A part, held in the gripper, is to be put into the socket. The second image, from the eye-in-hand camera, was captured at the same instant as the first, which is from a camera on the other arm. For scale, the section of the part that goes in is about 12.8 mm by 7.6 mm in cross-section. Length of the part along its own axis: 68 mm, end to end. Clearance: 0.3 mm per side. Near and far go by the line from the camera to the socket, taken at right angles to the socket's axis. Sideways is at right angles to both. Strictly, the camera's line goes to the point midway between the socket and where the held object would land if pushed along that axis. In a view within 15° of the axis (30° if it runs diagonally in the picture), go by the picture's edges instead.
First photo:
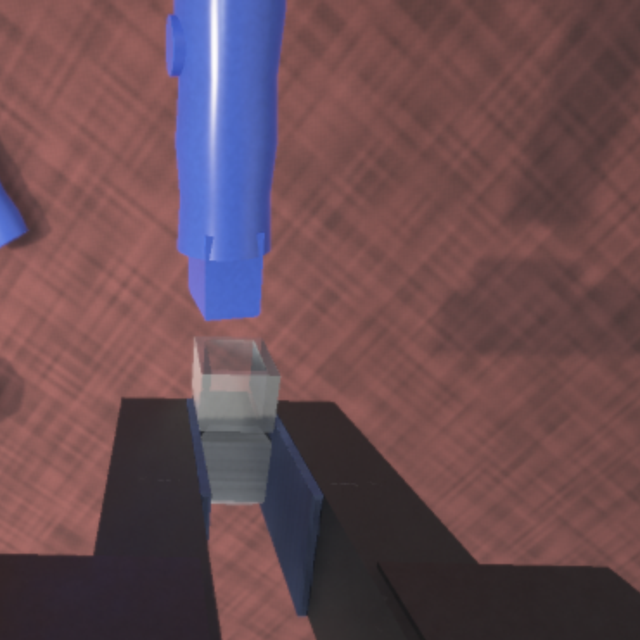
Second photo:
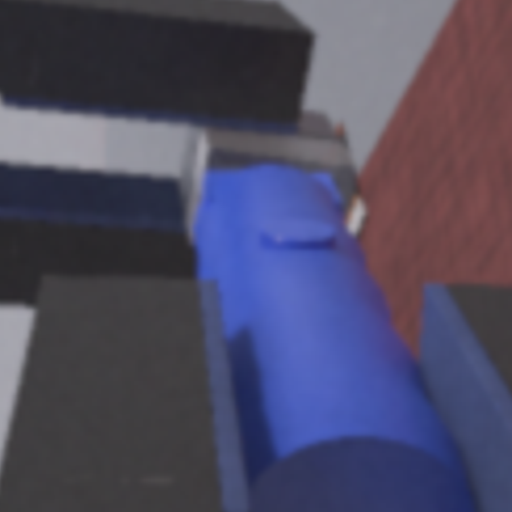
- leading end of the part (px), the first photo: [222, 304]
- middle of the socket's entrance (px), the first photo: [234, 354]
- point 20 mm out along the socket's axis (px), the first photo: [245, 221]
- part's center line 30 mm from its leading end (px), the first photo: [227, 63]
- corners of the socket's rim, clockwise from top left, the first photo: [205, 339], [253, 340], [267, 371], [211, 370]
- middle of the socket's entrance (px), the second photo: [274, 206]
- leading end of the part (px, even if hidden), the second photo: [263, 206]
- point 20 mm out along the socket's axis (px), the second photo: [300, 275]
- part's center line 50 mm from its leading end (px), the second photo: [319, 401]
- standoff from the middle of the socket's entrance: 0.9 cm
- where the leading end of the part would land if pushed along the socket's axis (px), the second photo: [253, 179]
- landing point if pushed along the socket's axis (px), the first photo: [217, 360]
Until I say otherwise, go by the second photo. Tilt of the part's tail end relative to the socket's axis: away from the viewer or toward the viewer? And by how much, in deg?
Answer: toward, 4°
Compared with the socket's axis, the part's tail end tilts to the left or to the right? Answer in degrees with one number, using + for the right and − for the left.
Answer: -1
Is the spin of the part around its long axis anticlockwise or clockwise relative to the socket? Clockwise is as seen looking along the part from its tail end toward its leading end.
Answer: anticlockwise
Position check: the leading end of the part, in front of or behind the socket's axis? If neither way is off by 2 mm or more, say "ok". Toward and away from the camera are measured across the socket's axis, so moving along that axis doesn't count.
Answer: in front
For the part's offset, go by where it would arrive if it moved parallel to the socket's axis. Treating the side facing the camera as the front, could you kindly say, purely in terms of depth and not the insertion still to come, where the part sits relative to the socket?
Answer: In front of it
